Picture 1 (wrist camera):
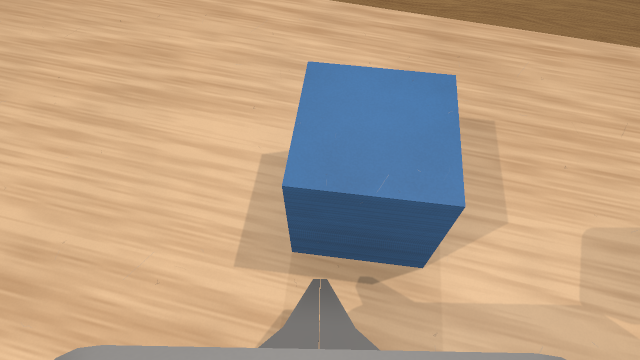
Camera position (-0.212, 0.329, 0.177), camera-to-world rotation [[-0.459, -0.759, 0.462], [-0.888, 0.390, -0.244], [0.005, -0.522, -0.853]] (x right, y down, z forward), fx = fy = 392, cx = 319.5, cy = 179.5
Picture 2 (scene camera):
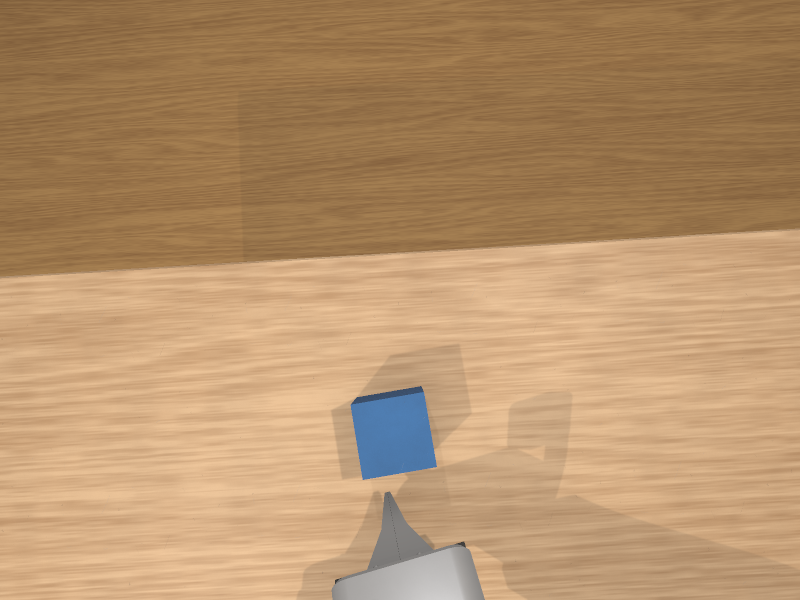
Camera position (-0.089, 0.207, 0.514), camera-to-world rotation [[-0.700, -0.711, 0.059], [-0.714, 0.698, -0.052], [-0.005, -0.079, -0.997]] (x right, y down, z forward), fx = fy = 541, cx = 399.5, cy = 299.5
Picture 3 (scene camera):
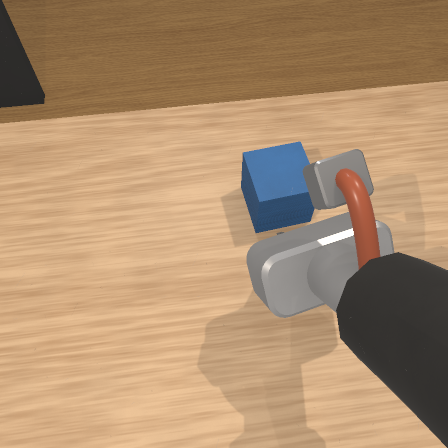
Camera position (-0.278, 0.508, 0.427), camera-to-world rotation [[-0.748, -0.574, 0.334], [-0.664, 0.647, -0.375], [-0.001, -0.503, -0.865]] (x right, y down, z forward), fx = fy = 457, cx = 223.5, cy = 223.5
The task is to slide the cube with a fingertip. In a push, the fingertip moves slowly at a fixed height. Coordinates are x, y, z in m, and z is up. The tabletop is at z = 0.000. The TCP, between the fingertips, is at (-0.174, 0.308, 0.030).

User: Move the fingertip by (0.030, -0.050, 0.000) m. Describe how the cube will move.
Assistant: It slides, and turns counterclockwise by about 20° (seen from above).

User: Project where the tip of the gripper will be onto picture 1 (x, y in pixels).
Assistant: (388, 172)
